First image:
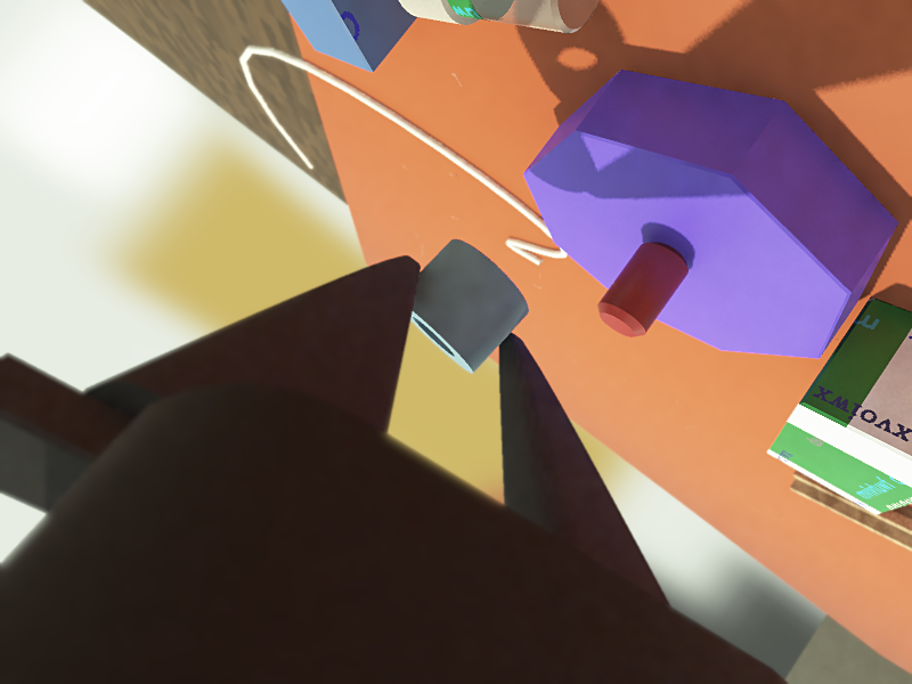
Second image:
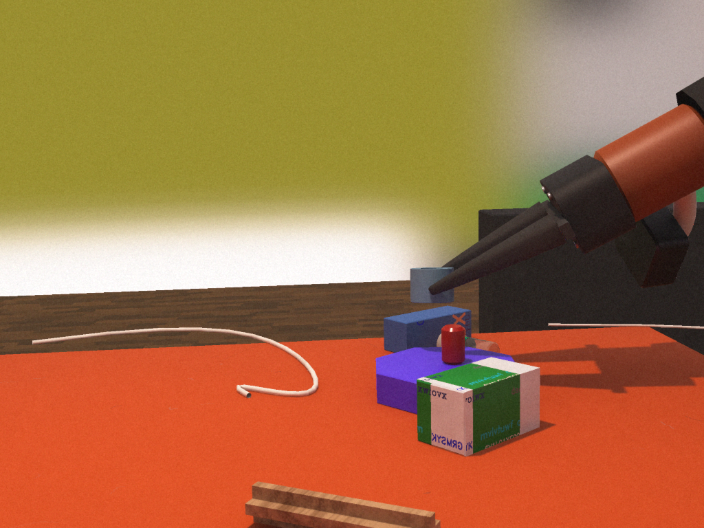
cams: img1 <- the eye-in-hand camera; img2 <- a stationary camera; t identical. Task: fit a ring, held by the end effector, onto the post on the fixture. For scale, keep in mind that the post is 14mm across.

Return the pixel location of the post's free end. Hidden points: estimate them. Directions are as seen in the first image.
(616, 325)
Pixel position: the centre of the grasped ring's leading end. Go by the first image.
(489, 277)
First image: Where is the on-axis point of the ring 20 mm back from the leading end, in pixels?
(436, 333)
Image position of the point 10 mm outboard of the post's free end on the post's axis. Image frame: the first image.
(594, 356)
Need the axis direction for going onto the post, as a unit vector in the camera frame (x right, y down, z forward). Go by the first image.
[0.59, -0.80, 0.08]
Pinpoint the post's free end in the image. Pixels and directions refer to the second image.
(453, 326)
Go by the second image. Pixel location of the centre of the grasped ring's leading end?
(432, 301)
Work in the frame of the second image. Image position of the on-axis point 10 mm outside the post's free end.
(452, 309)
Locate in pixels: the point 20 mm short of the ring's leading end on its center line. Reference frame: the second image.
(431, 270)
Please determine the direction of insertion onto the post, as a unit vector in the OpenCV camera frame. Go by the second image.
[0.03, 0.99, 0.15]
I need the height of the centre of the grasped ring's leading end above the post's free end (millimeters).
9.0 mm
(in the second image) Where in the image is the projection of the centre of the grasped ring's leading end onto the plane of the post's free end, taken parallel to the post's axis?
(432, 315)
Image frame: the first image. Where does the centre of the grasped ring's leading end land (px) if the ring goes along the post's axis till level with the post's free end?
(509, 250)
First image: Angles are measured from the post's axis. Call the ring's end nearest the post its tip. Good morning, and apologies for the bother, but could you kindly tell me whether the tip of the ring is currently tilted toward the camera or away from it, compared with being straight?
Away
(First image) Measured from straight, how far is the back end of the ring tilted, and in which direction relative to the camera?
2°, toward the camera
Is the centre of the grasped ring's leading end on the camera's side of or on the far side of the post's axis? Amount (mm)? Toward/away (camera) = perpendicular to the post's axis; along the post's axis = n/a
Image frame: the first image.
Far side, 0.2 mm
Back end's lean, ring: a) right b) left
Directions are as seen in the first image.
b
